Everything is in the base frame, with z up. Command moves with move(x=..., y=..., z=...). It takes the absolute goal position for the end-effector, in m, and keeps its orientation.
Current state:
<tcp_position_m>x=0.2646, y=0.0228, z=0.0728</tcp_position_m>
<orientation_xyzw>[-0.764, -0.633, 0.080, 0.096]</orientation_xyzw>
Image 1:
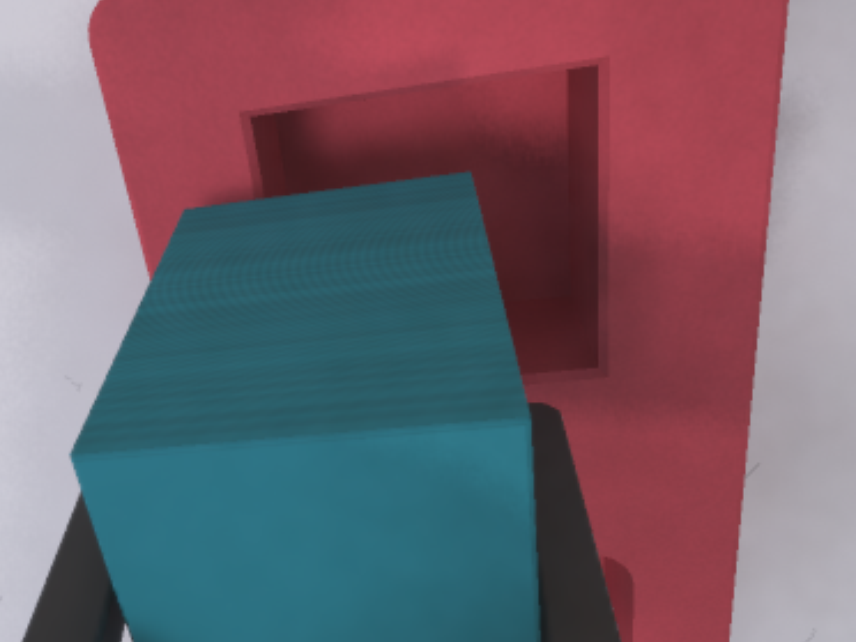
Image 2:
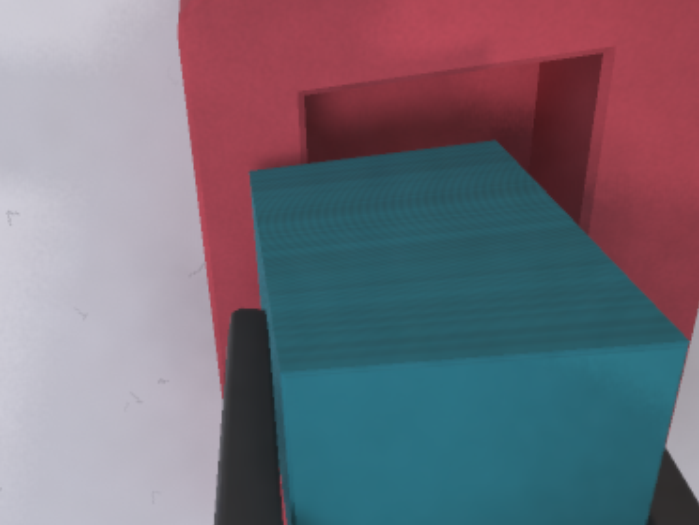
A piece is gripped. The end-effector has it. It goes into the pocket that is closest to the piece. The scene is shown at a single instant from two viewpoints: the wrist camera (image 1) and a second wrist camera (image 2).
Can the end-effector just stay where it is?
move(x=0.2646, y=0.0228, z=0.0728)
